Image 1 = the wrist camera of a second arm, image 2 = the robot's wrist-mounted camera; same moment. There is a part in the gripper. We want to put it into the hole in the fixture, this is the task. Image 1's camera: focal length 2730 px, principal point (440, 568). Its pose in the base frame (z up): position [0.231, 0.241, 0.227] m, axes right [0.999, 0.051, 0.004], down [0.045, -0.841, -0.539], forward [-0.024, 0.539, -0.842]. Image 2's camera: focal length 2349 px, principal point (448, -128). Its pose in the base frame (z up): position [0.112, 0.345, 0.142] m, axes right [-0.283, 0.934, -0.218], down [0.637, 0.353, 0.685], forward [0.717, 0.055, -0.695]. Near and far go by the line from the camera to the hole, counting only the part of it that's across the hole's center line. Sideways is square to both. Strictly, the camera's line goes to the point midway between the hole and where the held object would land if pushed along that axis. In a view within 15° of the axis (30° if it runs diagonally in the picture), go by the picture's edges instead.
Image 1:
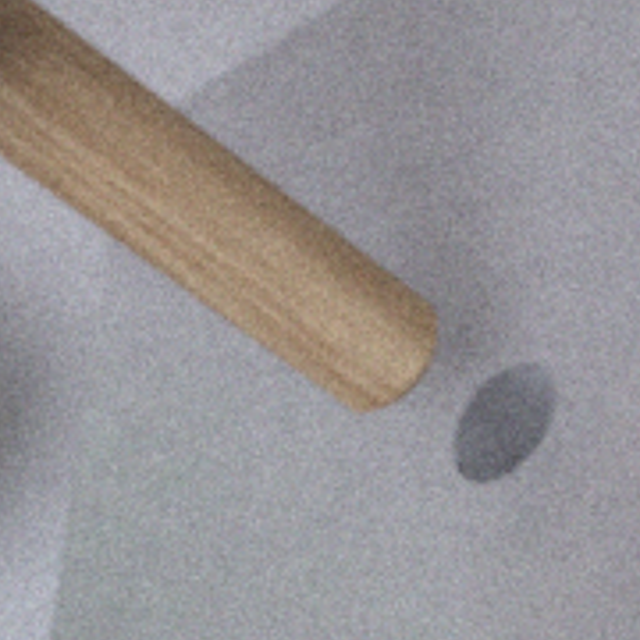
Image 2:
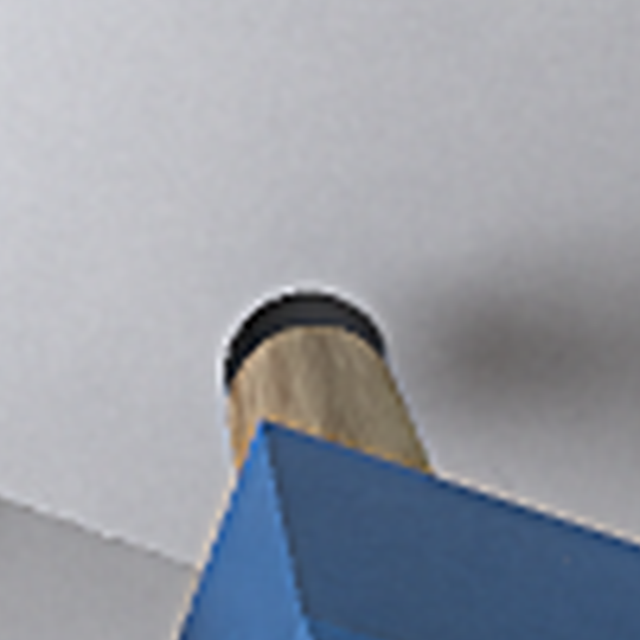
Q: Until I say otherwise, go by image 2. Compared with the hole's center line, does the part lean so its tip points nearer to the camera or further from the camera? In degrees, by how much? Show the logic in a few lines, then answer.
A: Tip at (311, 403)
30 mm back along its center line: (370, 606)
If it were straight, that would be at (290, 624)
The difference has a component of 23.3 px nearer to the camera
At about 23.39 px/mm, that's 23.3 / 23.39 = 1.0 mm
Its back end leans asin(1.0 / 30) = 2° that way, so its tip points further from the camera
Final answer: further, 2 deg

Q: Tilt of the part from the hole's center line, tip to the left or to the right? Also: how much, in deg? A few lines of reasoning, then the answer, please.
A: Tip at (311, 403)
30 mm back along its center line: (370, 606)
If it were straight, that would be at (290, 624)
The difference has a component of 78.2 px to the right
At about 24.05 px/mm, that's 78.2 / 24.05 = 3.3 mm
Its back end leans asin(3.3 / 30) = 6° that way, so its tip points to the left
Final answer: left, 6 deg

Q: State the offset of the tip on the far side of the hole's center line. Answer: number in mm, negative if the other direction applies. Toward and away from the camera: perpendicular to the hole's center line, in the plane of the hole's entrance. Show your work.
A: Image 2: tip at (311, 403), hole at (307, 373)
Image 1: tip at (402, 365), hole at (503, 422)
Let g be the gap along the axis, d the offset away from image 2's camera, and s the offset to the right in image 2
s ≈ 0.4 mm
In image 2 it looks 1.6 mm out along the axis: 0.29 g + 0.96 d = 1.6
In image 1 it looks 8.0 mm out along the axis: 0.8 g - 0.28 d + 0.53 s = 8.0
Solving: g = 9.3 mm, d = -1.2 mm
Final answer: -1.2

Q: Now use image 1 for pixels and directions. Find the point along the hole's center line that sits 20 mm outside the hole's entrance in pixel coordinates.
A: (308, 283)

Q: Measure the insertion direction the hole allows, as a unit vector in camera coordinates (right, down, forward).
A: [0.67, 0.43, 0.61]

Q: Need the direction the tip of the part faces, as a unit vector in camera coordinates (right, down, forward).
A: [0.70, 0.49, 0.52]

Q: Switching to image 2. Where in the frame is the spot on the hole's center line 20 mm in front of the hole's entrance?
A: (295, 491)

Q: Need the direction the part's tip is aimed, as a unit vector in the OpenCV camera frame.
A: [-0.14, -0.06, 0.99]

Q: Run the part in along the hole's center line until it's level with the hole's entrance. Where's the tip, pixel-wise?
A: (316, 354)

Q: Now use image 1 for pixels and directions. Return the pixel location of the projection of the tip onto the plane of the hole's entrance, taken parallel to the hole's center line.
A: (491, 427)

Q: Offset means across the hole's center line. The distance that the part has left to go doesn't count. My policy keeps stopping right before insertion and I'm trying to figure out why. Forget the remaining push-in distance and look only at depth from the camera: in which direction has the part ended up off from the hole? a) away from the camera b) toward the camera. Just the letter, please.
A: a

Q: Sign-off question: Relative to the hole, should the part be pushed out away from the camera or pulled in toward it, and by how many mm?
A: In toward the camera, 0.9 mm

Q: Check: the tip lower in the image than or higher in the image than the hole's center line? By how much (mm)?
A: lower, 0.8 mm

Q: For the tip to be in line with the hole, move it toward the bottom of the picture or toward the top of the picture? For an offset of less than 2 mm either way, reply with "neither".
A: neither
